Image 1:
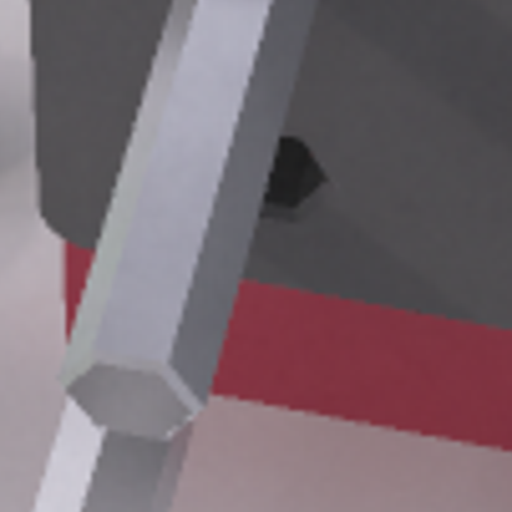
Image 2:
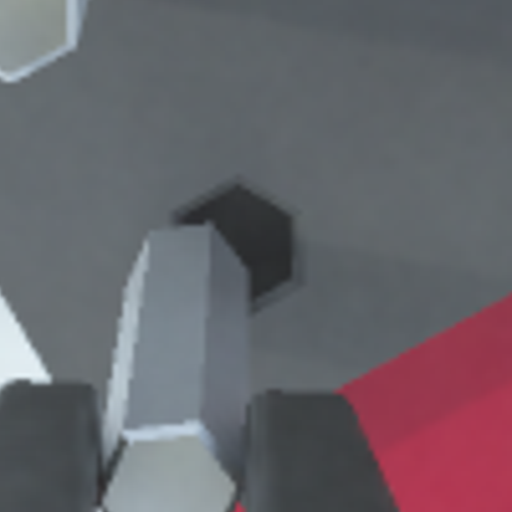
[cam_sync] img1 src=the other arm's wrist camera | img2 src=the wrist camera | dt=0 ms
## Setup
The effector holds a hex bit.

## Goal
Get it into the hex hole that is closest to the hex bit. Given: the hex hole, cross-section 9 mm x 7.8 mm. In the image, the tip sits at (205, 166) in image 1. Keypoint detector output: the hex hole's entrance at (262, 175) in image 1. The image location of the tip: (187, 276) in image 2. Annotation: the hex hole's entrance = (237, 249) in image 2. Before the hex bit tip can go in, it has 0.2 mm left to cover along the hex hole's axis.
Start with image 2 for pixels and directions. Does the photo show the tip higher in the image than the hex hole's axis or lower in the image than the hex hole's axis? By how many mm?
lower, 1.9 mm

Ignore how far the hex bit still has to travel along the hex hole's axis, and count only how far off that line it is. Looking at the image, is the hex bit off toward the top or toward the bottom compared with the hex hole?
It's off toward the bottom of the image.

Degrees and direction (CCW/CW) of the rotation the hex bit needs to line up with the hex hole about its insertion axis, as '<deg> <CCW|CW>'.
22 CCW

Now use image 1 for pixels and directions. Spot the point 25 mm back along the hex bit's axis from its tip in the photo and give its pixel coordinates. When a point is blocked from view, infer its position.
(118, 457)

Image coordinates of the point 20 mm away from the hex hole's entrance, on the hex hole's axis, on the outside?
(197, 408)

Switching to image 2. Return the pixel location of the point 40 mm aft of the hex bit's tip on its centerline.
(173, 445)

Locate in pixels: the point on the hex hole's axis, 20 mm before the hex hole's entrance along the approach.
(239, 325)

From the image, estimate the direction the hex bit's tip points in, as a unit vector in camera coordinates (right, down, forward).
[-0.01, -0.12, 0.99]

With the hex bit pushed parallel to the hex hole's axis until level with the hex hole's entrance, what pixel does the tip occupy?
(187, 275)

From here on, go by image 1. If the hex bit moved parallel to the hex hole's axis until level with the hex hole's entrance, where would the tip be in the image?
(205, 164)

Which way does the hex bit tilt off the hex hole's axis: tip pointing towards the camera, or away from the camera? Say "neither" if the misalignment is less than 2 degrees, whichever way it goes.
neither
